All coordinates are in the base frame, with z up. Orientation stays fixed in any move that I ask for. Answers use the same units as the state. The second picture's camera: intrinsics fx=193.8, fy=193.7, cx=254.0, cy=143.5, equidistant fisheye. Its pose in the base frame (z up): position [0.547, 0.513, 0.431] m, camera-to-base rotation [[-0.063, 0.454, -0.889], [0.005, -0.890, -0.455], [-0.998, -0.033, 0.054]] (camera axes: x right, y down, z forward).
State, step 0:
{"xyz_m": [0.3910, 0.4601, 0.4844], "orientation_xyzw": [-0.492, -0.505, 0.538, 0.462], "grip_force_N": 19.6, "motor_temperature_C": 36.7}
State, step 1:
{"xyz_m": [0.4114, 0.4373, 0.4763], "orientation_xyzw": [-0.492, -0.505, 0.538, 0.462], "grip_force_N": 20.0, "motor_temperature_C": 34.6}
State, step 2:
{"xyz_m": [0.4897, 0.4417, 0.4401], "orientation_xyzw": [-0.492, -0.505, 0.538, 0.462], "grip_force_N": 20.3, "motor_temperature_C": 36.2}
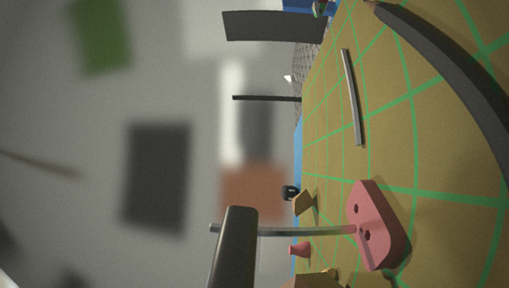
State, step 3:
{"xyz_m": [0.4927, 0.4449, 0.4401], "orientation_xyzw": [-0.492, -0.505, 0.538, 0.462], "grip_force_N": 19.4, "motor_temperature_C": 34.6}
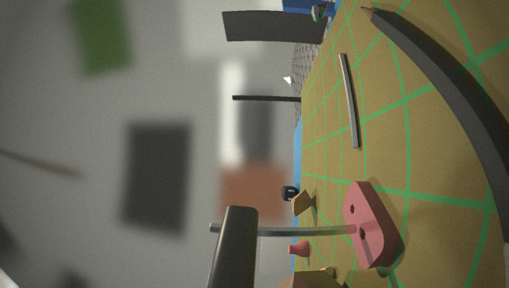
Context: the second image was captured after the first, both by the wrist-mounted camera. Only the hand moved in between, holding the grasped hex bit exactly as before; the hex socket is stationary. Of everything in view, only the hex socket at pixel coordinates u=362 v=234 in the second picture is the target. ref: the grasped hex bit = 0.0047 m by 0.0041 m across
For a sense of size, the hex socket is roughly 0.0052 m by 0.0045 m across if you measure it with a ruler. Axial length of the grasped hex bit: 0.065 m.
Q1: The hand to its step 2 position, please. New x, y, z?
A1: [0.4897, 0.4417, 0.4401]
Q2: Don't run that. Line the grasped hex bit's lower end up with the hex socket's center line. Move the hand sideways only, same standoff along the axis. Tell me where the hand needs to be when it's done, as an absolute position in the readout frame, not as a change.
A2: [0.4970, 0.4454, 0.4401]
